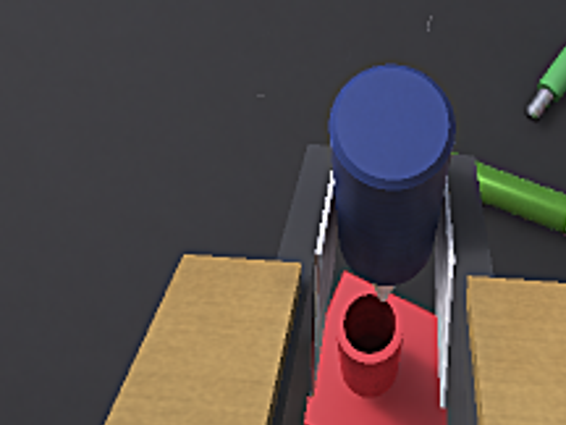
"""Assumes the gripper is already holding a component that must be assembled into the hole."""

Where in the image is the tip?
(383, 295)
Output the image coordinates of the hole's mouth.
(369, 323)
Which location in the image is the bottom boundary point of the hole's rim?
(369, 353)
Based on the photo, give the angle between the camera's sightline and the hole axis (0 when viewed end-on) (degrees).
11°
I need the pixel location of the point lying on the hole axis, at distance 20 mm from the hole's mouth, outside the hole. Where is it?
(370, 303)
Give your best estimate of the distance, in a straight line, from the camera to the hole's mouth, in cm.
24.4 cm
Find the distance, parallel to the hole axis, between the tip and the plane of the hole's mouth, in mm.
Can't tell exactly from nearly end-on: roughly 7 to 32 mm. A side view would settle it.
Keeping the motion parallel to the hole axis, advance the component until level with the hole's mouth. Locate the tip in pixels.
(382, 312)
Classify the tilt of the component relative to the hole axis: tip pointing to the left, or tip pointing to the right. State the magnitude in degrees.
0°
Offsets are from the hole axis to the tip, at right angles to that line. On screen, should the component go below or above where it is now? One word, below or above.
below
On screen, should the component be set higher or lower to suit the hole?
lower
